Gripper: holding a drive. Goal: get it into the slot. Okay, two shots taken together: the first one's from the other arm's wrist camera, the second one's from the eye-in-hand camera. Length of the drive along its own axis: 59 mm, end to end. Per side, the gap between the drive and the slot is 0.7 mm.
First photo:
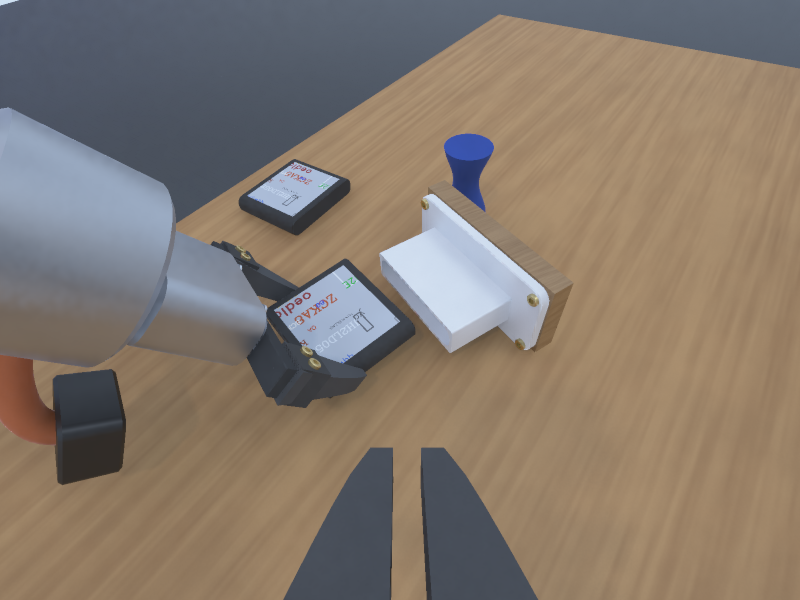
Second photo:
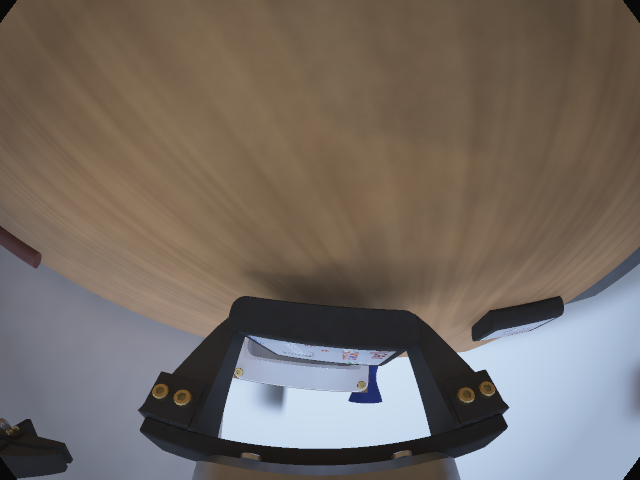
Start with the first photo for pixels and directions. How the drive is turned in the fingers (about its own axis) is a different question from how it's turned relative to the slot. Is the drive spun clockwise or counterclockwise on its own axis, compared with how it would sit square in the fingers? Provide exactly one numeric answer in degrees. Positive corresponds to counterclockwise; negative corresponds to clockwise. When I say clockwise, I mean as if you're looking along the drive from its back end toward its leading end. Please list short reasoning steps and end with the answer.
Across its leading end, its midline runs from [346, 262] to [415, 330]
Square in the fingers, that would run from [347, 267] to [414, 325]
So it's rolled about 8° clockwise
Answer: -8
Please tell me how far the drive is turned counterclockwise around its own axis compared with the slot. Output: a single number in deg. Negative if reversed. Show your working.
Across its leading end, its midline runs from [346, 262] to [415, 330]
Matched to the slot, that would run from [346, 264] to [415, 328]
So it's rolled about 3° clockwise
Answer: -3
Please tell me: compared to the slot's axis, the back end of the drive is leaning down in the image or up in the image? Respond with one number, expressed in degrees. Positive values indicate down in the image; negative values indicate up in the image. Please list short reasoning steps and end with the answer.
Leading end at [378, 294]
50 mm back along its center line: [307, 343]
If it were straight, that would be at [301, 333]
The difference has a component of 12.2 px down in the image
At about 1.8 px/mm, that's 12.2 / 1.8 = 6.8 mm
Its back end leans asin(6.8 / 50) = 8° that way, so its leading end points up in the image
Answer: 8
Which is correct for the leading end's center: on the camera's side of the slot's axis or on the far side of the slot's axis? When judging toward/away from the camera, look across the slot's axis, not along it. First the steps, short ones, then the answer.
Leading end at [378, 294], slot at [413, 300]
Gap along the axis ≈ 13.8 mm
Pushed straight in, it lands at [398, 284]
Its miss has a component of 5.8 px away from the camera
Scale that way ≈ 0.57 px/mm
Offset = 5.8 / 0.57 = 10.2 mm
Answer: Far side
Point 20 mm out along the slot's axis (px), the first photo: [383, 315]
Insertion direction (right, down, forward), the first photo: [0.84, -0.43, 0.32]
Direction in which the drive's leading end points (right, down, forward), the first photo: [0.77, -0.55, 0.32]
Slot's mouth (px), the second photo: [302, 350]
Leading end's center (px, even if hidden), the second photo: [329, 350]
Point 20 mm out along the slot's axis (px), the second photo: [300, 348]
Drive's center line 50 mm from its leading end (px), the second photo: [321, 329]
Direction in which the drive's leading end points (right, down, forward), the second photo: [0.09, 0.58, 0.81]
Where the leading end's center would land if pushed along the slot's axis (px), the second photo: [328, 352]
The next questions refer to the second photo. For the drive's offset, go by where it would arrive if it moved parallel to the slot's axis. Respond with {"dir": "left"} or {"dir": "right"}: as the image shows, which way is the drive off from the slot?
{"dir": "right"}
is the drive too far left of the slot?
no
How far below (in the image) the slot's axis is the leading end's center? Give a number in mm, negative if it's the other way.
0.7
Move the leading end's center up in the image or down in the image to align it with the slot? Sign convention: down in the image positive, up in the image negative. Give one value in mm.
-0.7
